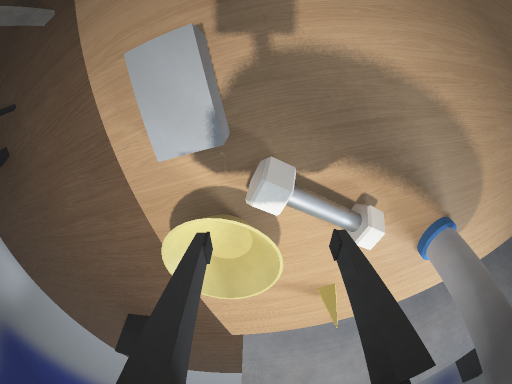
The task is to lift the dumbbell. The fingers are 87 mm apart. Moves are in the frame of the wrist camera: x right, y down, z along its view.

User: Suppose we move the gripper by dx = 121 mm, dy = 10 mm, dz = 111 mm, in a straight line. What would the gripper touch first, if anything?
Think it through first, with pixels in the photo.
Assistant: Path of the gripper's tip: [272, 240] to [355, 225]
Height above the table: 99 mm to 7 mm
After 90 mm, a finger hits the dumbbell at [366, 233].
Answer: The dumbbell

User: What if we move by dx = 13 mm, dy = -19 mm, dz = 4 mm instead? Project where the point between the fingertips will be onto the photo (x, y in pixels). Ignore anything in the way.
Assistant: [290, 212]

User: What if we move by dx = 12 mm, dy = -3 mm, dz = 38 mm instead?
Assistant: [282, 226]

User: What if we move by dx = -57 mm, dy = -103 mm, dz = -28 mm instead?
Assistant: [185, 84]

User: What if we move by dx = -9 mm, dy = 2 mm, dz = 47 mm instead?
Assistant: [258, 231]

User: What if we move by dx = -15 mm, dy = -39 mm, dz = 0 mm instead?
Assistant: [250, 185]

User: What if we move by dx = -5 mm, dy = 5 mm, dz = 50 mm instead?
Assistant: [263, 233]

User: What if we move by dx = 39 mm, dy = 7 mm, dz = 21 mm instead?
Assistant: [316, 241]

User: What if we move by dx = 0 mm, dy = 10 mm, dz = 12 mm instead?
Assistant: [271, 249]
